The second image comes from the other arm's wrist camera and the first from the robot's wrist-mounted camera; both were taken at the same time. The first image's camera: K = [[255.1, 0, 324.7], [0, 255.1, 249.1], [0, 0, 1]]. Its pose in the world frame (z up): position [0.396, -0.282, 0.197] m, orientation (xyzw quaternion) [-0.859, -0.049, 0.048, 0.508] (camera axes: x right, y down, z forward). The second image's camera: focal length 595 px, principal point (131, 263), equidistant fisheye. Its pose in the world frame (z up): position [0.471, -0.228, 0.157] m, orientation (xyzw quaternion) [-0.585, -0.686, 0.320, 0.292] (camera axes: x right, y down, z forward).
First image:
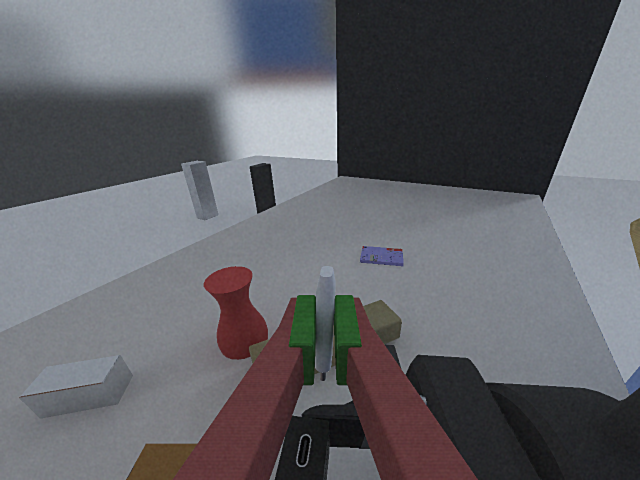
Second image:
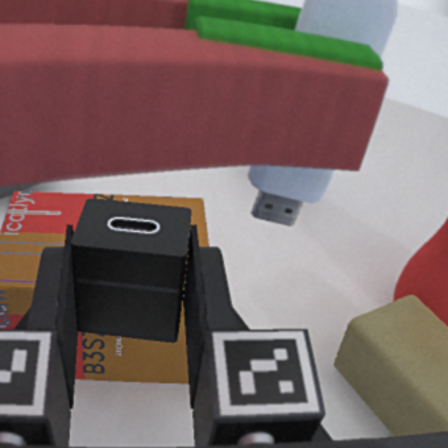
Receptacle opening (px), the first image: (304, 449)
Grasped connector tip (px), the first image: (323, 373)
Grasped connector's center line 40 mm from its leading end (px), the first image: (326, 289)
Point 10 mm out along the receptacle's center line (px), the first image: (302, 435)
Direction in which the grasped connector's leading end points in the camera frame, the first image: [-0.03, 0.94, 0.34]
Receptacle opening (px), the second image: (133, 225)
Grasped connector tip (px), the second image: (272, 219)
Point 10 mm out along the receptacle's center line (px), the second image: (134, 180)
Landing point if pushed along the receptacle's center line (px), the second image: (266, 250)
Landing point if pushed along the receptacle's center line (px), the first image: (323, 383)
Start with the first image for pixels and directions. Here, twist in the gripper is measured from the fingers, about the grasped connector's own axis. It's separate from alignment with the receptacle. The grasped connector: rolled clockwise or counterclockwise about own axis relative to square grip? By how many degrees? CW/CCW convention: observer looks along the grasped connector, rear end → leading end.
Clockwise, 6°
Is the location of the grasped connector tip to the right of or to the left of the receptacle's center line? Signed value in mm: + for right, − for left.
9.1
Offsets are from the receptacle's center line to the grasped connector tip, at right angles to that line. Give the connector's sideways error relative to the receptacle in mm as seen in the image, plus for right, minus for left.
+9.1 mm
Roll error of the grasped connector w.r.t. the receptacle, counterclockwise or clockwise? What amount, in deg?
Counterclockwise, 2°
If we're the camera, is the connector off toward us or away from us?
away from us
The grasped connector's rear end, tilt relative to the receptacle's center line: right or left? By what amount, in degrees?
Right, 3°
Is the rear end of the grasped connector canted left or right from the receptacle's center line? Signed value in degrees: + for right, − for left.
3
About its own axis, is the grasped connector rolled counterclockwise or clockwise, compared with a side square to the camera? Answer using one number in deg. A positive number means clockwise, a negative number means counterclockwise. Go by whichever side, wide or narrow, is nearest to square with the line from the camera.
5
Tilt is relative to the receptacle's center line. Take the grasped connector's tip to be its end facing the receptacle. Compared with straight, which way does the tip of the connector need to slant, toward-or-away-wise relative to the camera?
Away from the camera
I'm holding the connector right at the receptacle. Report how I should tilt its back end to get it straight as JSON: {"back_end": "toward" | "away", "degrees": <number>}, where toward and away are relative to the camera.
{"back_end": "toward", "degrees": 9}
